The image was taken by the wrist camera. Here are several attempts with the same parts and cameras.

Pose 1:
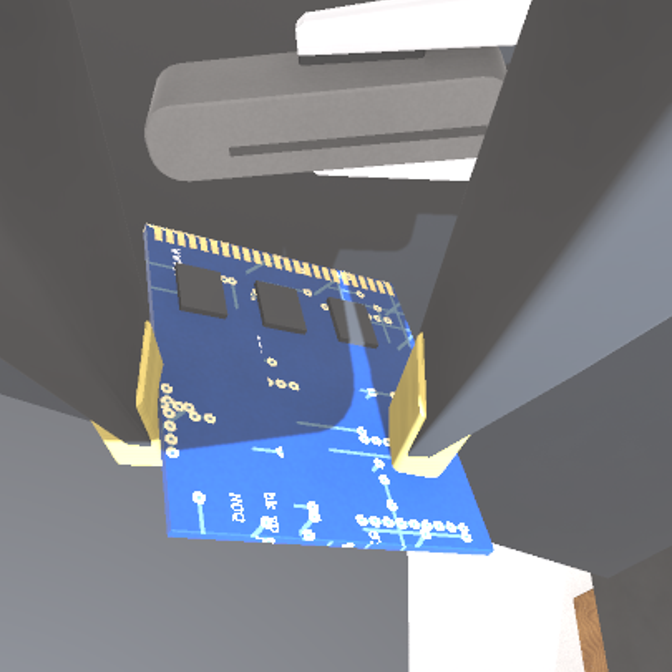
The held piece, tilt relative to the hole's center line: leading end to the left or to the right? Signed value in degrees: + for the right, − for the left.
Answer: -11

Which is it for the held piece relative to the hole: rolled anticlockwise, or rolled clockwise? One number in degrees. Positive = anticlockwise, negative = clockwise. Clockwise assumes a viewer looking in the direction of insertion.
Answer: -31

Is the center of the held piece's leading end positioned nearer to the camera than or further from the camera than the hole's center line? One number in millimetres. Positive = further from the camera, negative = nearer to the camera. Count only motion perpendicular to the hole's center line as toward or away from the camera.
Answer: 9
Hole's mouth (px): (356, 141)
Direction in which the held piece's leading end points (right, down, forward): [-0.17, -0.78, 0.60]

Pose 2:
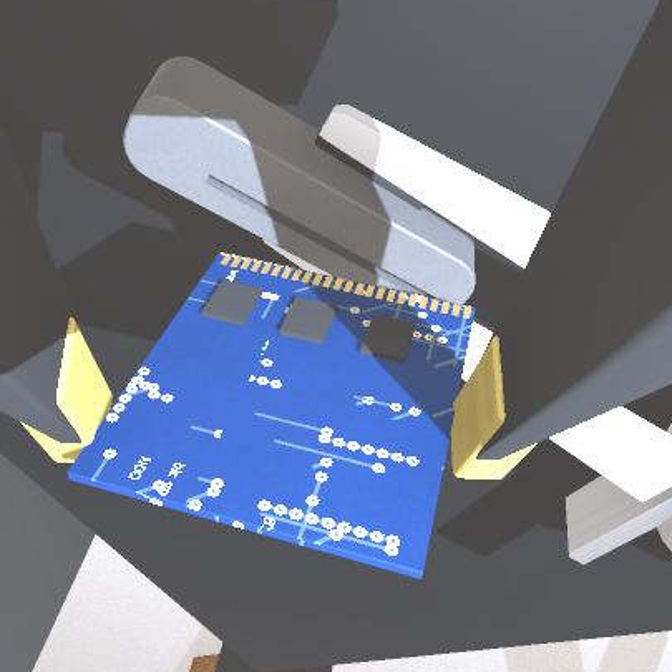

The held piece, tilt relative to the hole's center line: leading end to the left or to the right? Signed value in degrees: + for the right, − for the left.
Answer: 9

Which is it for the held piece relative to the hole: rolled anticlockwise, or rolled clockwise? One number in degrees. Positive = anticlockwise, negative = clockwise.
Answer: 25

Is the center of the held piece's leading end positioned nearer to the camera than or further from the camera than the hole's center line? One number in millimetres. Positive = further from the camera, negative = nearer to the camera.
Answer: 5
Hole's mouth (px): (327, 243)
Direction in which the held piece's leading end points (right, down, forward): [0.29, -0.67, 0.69]

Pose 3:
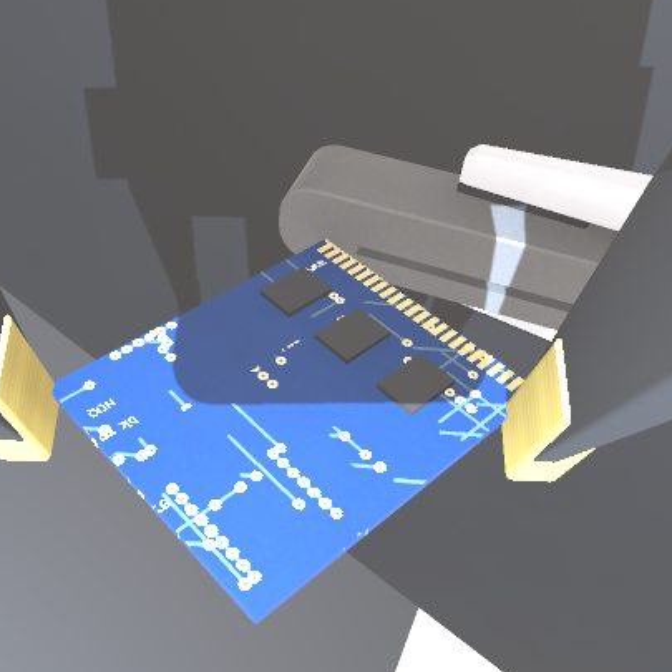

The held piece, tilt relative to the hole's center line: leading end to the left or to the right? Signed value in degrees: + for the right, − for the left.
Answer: 27

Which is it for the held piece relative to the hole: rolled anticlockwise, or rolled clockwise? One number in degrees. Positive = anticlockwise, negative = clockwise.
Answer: 0
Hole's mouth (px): (486, 285)
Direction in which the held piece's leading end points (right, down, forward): [0.74, -0.49, 0.45]

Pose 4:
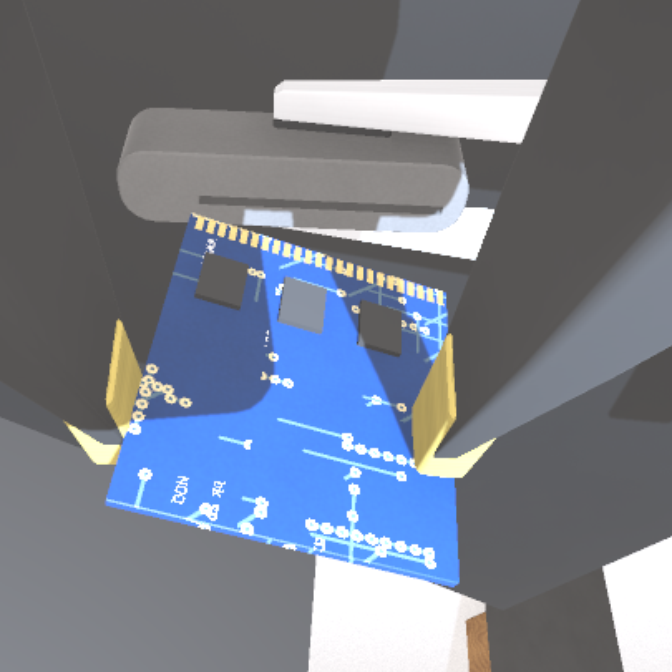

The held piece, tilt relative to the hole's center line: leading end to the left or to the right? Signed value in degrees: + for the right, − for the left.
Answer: 4

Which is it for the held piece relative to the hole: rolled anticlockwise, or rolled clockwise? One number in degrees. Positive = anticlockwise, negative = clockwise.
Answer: -15

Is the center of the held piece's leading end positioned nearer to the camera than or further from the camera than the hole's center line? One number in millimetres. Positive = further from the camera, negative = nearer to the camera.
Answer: -3
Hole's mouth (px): (320, 205)
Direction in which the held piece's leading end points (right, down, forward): [0.10, -0.79, 0.61]

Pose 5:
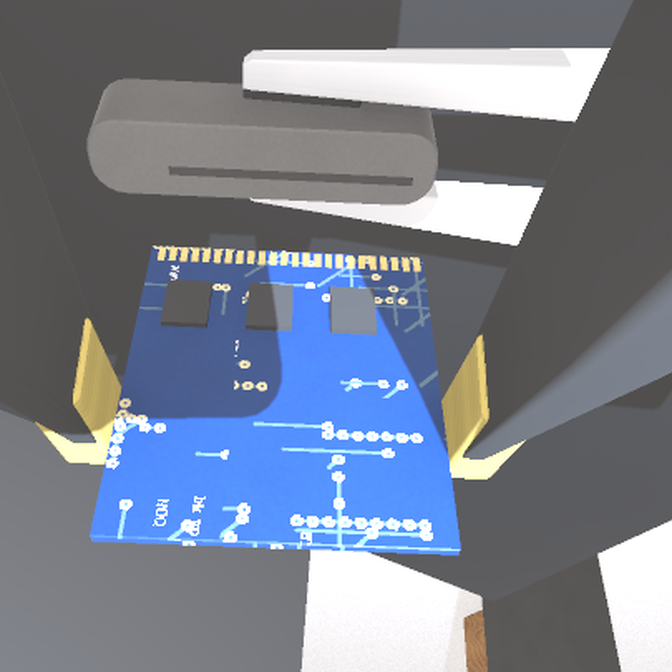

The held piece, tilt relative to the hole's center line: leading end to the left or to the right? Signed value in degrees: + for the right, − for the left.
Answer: 0

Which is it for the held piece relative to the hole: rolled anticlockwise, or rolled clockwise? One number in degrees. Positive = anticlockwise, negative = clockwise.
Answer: 0

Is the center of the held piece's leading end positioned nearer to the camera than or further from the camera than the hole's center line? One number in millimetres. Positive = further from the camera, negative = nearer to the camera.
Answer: 0
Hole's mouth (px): (291, 176)
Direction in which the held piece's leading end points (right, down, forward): [0.02, -0.79, 0.61]

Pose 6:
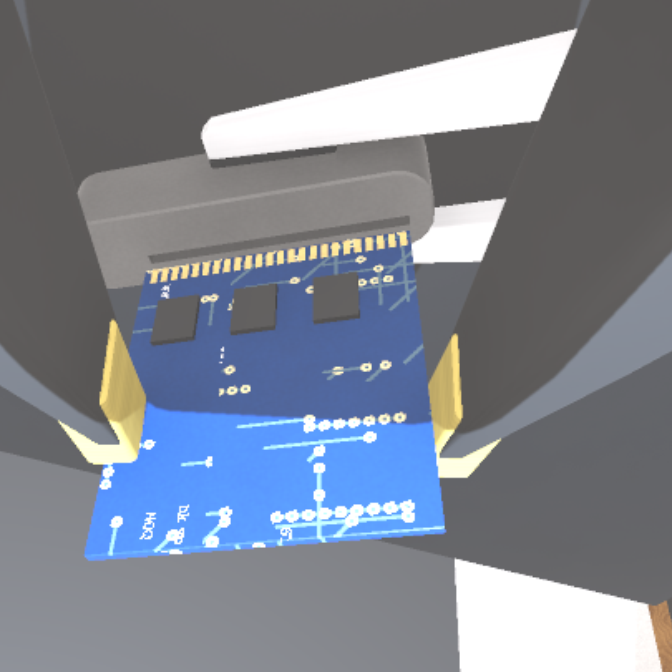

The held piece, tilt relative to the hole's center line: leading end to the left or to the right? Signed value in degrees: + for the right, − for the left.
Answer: 0

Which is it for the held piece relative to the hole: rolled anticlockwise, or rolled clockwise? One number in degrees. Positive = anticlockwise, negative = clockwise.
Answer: 0

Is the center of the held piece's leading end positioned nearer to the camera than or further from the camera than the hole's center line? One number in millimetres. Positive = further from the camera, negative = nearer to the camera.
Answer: 0
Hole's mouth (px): (275, 240)
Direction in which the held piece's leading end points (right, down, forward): [0.02, -0.79, 0.61]

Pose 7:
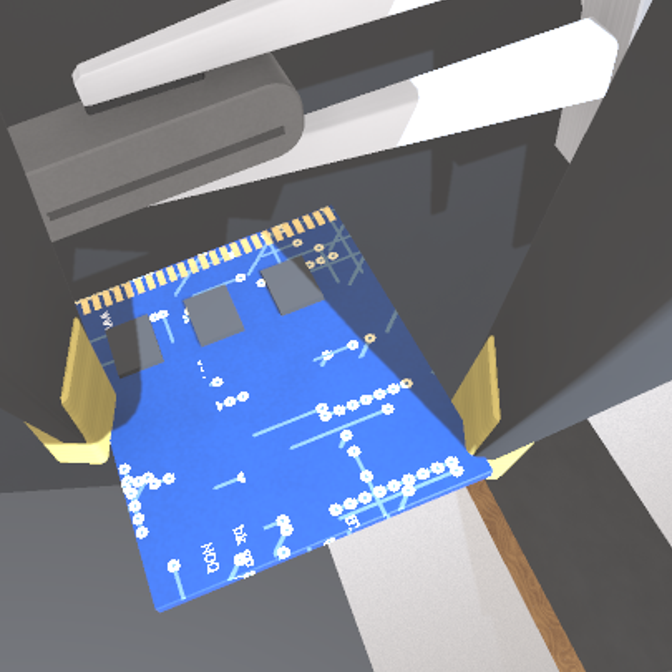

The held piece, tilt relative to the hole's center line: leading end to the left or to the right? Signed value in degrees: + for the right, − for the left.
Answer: 0

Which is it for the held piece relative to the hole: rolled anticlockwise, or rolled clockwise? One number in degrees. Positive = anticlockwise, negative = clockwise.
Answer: 0

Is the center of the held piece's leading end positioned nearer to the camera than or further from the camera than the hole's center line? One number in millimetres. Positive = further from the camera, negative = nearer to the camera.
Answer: 0
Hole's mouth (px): (168, 172)
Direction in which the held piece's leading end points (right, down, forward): [-0.35, -0.77, 0.53]

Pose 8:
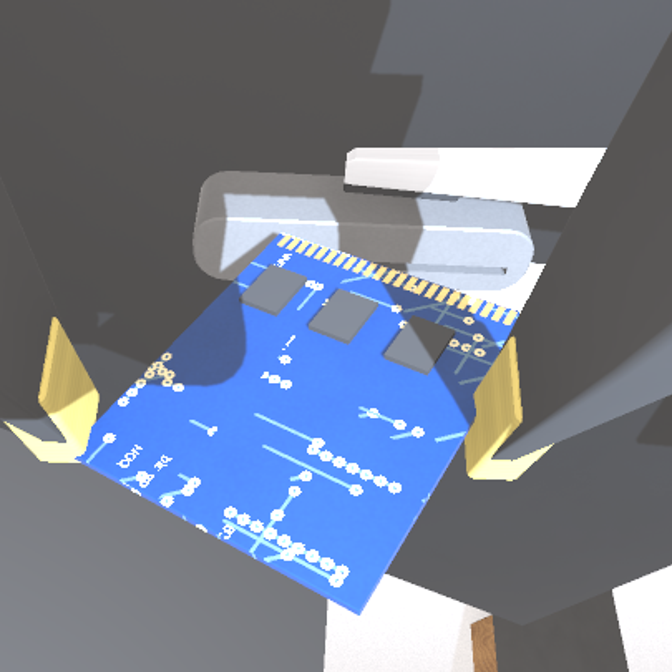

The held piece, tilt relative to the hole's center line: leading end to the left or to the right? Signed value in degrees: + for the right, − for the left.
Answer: 30

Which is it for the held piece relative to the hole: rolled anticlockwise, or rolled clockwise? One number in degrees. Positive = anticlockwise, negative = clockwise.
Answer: 6

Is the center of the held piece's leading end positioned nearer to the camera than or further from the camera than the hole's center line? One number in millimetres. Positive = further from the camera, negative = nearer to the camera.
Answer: -15
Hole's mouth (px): (388, 266)
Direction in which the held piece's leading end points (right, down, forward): [0.53, -0.68, 0.50]
